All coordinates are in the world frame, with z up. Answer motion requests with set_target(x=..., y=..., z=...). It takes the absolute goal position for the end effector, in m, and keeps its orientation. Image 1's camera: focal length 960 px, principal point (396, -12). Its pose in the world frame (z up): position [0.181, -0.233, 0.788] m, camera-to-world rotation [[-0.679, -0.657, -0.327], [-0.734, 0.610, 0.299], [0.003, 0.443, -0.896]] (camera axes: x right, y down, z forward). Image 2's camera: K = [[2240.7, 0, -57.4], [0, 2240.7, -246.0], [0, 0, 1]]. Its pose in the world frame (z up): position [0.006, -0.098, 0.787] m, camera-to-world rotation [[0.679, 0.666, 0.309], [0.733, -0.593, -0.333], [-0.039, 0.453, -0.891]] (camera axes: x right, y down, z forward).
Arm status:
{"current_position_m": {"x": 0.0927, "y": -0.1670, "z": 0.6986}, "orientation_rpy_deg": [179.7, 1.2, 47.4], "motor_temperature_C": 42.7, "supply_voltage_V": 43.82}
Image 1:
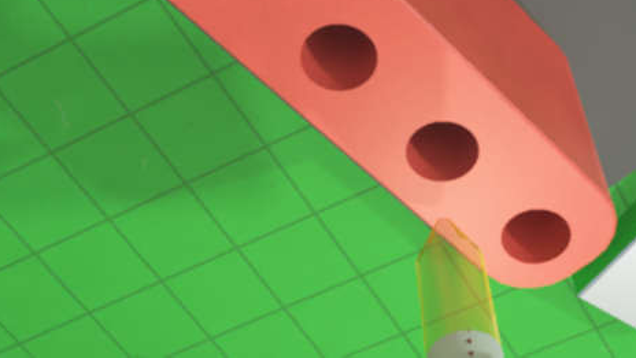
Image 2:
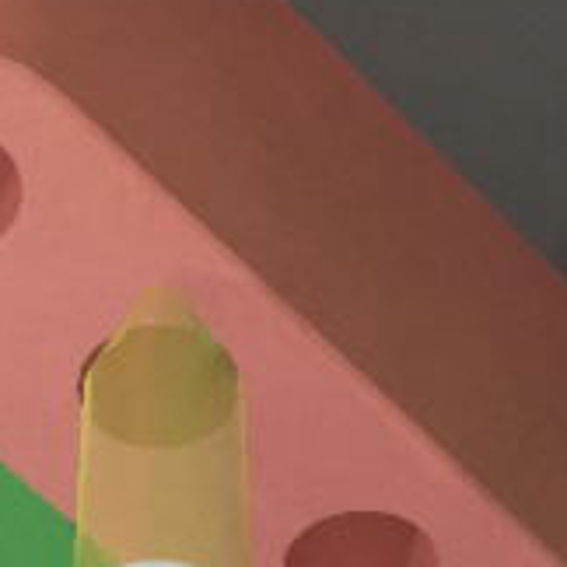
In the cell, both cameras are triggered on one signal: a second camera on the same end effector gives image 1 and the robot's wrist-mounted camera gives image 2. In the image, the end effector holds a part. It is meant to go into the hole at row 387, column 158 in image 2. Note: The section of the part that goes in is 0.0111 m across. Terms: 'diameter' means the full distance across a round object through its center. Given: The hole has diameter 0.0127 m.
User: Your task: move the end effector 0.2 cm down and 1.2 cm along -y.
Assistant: set_target(x=0.0927, y=-0.1790, z=0.6966)
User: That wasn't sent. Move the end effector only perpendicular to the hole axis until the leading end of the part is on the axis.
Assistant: set_target(x=0.1019, y=-0.1751, z=0.6986)
